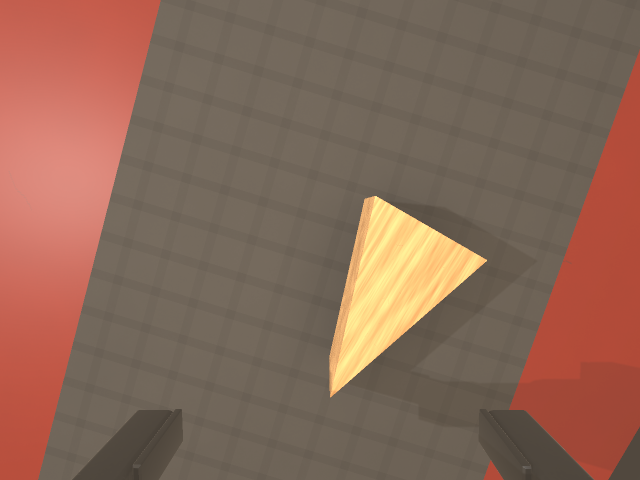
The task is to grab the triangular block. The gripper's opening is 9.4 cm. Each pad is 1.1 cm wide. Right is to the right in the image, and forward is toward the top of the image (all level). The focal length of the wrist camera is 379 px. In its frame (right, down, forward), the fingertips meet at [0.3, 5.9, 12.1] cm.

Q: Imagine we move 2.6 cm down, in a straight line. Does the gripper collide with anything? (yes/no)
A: no

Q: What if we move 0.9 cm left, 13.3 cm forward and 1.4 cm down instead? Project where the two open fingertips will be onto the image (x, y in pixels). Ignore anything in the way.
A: [160, 15] and [446, 9]

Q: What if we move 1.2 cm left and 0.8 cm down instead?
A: [156, 410] and [432, 410]

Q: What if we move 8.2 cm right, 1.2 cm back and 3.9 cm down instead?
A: [411, 400] and [638, 400]

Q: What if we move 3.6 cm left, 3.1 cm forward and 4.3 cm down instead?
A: [136, 297] and [355, 296]

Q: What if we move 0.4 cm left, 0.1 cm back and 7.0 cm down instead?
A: [228, 347] and [415, 346]

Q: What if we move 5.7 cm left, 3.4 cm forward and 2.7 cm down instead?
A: [62, 299] and [304, 298]

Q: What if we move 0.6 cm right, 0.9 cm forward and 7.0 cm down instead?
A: [247, 328] and [435, 328]
